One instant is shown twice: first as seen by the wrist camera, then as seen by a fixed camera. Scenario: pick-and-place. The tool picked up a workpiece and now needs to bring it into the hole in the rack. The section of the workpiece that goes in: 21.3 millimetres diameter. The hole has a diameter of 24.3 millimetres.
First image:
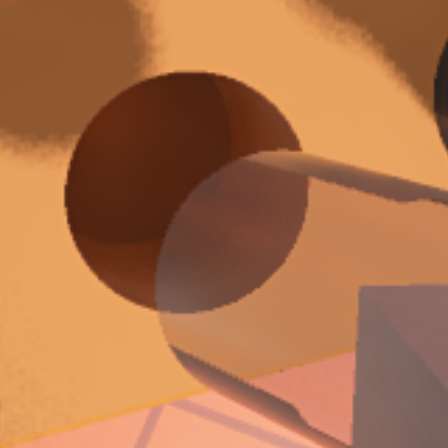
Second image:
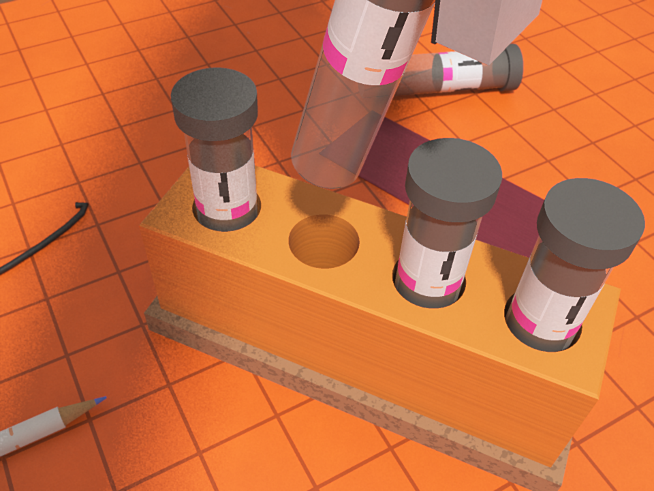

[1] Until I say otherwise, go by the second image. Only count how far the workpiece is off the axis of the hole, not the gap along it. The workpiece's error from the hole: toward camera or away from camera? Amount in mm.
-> Toward camera, 0.9 mm.
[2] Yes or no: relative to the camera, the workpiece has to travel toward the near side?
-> No
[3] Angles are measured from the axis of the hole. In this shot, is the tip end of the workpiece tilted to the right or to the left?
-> It's tilted to the left.
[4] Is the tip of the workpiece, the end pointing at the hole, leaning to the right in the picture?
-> No
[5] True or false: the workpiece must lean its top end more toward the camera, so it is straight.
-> False
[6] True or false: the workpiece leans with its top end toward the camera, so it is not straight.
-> True
